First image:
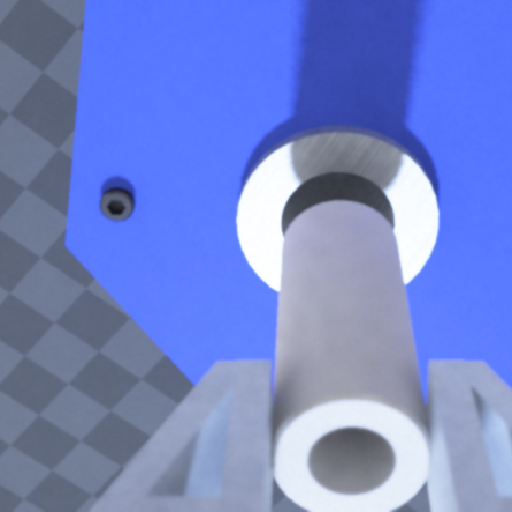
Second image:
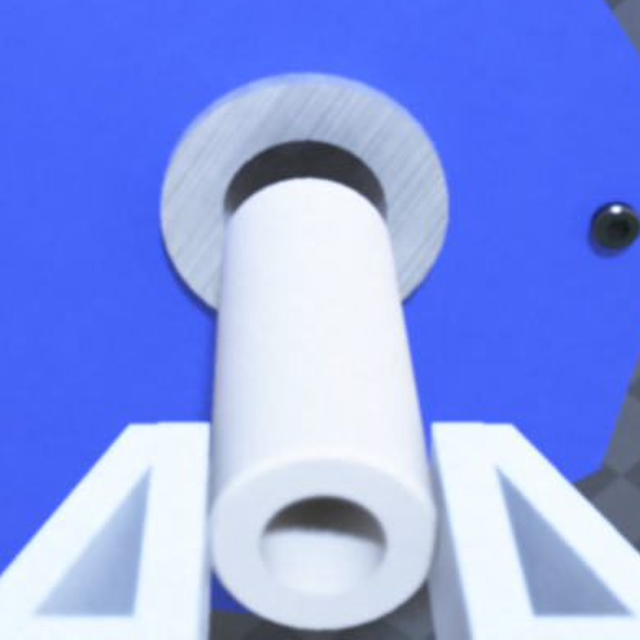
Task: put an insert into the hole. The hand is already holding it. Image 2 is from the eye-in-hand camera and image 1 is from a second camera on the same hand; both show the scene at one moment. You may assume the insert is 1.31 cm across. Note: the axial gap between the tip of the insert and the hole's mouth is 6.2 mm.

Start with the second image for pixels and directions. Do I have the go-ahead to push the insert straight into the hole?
Yes. It's lined up and straight, so slide it straight in.
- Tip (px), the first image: [340, 252]
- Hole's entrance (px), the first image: [337, 223]
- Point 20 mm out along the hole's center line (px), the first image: [343, 329]
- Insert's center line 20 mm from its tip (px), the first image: [346, 371]
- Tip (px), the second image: [306, 253]
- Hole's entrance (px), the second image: [304, 214]
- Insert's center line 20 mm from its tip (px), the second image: [315, 420]
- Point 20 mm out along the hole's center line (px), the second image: [313, 361]
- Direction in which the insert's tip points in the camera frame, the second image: [0.00, -0.38, 0.92]
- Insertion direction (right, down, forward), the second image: [0.00, -0.38, 0.92]
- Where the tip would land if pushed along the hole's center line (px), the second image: [303, 214]
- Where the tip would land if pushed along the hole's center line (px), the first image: [338, 223]
